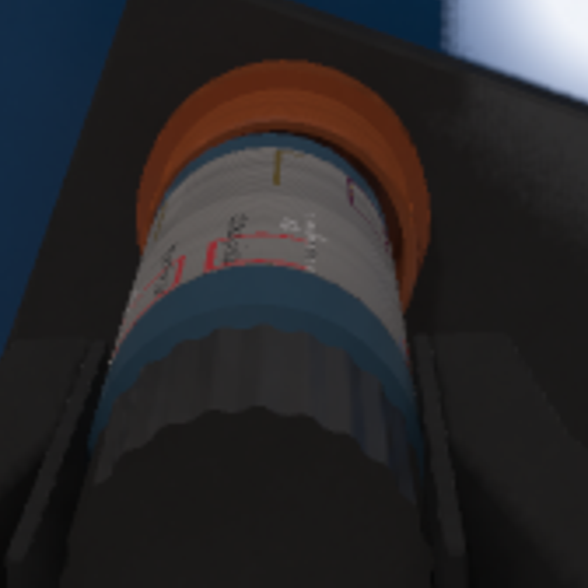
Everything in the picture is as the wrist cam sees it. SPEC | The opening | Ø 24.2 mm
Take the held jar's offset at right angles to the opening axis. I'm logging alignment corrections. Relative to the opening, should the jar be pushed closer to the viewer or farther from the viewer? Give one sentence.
It should be pushed farther from the viewer.

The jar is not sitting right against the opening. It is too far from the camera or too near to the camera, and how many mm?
Too near to the camera, by 1.3 mm.

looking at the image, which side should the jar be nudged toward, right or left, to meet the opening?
right
